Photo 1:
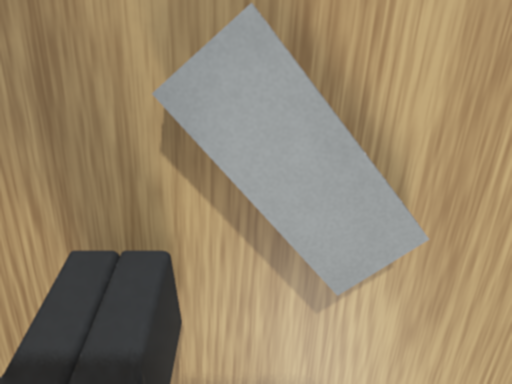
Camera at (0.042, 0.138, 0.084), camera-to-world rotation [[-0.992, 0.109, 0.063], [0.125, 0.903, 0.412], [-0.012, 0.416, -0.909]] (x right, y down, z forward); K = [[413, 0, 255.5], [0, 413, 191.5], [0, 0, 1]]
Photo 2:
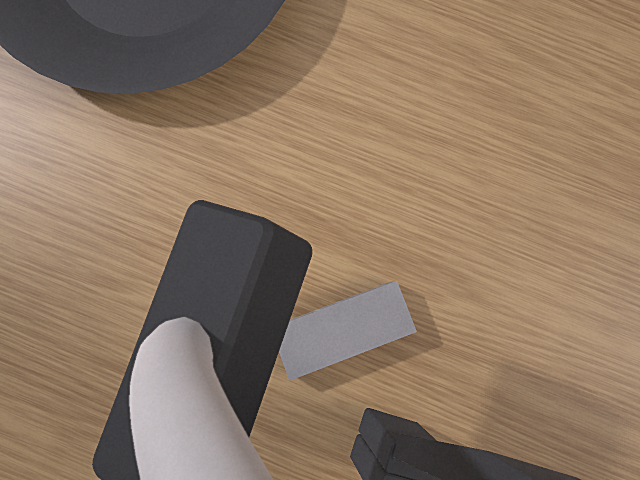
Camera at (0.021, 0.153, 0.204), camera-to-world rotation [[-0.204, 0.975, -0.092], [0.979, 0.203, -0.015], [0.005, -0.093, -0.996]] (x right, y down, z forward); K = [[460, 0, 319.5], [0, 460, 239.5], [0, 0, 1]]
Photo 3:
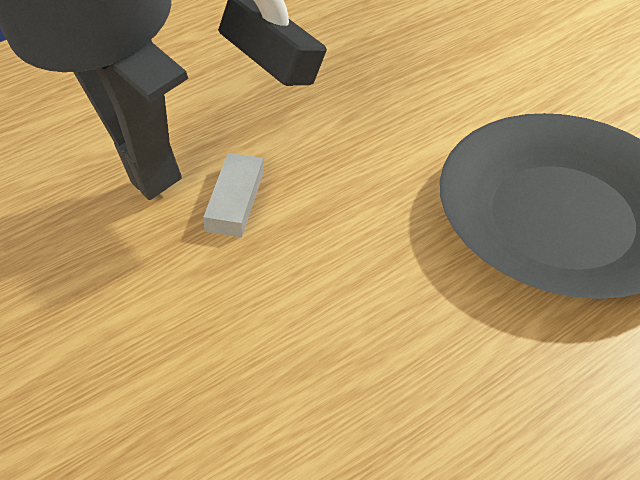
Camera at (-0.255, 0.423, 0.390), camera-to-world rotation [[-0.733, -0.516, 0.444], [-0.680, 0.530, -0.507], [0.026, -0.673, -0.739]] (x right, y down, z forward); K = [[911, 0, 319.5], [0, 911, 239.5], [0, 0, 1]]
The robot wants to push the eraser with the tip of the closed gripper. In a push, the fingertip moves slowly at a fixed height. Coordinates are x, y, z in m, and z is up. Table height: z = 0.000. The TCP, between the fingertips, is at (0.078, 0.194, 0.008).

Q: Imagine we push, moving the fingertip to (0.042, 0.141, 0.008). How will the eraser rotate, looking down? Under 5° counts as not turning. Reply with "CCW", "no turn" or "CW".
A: CW

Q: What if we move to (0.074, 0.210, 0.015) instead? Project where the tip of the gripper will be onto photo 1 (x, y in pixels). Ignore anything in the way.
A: (160, 364)
